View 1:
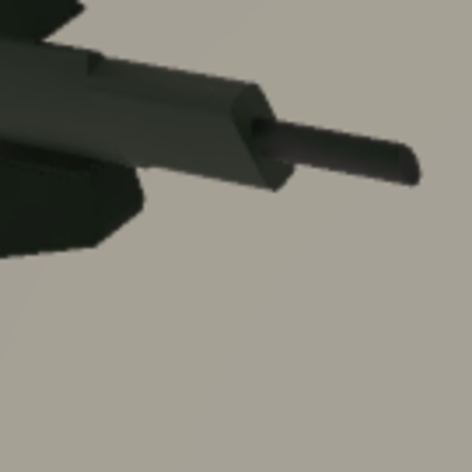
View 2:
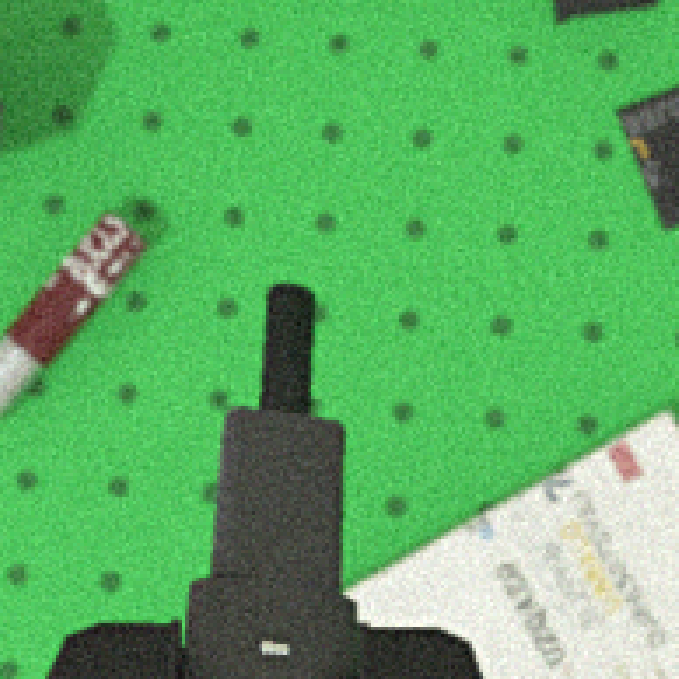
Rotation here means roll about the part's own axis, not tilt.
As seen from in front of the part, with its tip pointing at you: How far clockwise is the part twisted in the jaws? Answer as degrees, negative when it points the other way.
-10
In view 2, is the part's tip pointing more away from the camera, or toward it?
Away
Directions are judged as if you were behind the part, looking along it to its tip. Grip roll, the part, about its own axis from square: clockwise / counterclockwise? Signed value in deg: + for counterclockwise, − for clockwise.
-10
